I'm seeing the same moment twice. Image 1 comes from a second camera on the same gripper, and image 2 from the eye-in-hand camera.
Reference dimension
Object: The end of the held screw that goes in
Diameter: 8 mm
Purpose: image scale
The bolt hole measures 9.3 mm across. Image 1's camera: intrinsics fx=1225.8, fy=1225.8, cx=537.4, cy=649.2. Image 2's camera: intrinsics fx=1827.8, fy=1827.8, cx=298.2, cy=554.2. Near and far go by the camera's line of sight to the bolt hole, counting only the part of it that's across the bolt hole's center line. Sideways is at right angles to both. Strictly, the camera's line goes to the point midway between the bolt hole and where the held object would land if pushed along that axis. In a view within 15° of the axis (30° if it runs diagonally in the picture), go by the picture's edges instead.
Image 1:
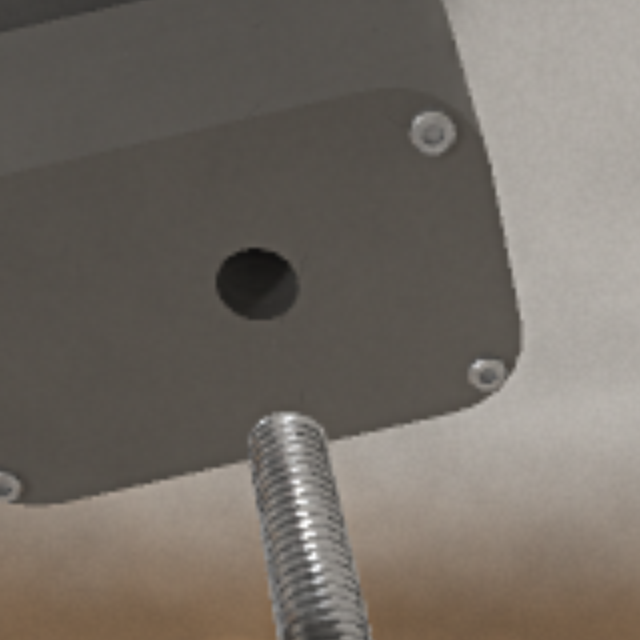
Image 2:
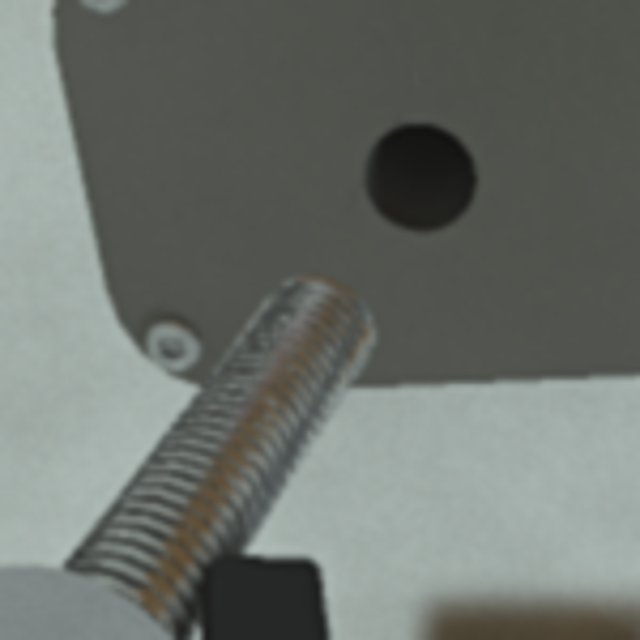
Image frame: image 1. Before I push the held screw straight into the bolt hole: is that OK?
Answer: Not yet. Swing the held screw's rear end 5 deg left, pivoting on its tip. Shift the held screw 2.5 mm left. Then slide it straight in.
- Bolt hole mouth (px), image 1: [257, 285]
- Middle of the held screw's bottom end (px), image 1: [286, 442]
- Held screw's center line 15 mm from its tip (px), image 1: [306, 542]
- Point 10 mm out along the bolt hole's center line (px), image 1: [259, 334]
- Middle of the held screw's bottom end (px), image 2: [320, 326]
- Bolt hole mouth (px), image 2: [420, 178]
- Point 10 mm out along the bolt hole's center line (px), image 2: [401, 223]
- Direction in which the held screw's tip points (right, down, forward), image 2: [0.29, -0.51, 0.81]
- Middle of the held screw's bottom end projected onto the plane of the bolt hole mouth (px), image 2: [389, 177]
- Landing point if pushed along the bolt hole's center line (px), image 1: [279, 282]
